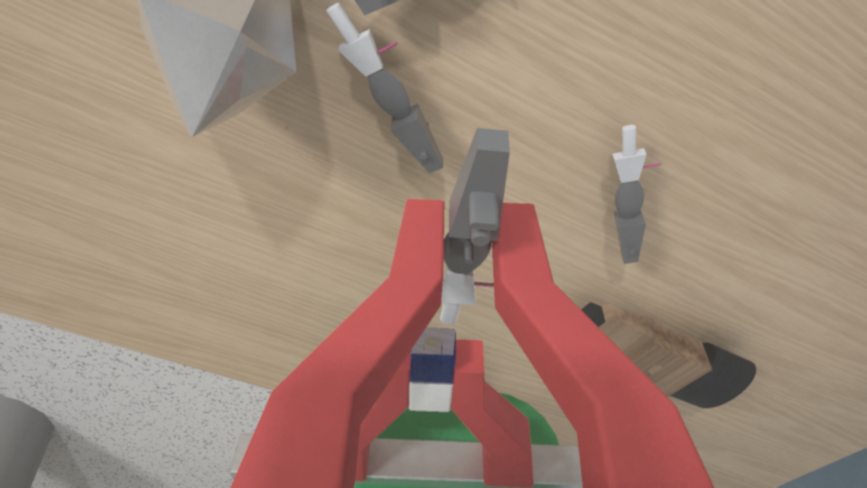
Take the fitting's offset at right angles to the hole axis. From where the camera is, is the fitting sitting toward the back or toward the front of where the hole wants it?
back

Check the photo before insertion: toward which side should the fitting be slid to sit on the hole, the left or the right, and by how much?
The left, 3 mm

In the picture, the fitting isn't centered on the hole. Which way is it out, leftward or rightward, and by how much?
Rightward, 3 mm

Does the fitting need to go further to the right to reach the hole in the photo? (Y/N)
N

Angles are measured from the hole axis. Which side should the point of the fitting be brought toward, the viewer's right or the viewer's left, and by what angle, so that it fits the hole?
The viewer's right, 4°

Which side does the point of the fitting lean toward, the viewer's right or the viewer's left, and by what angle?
The viewer's left, 4°

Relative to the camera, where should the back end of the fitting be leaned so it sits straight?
Away from the camera

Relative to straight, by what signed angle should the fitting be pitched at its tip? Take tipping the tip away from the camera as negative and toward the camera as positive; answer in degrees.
+8°
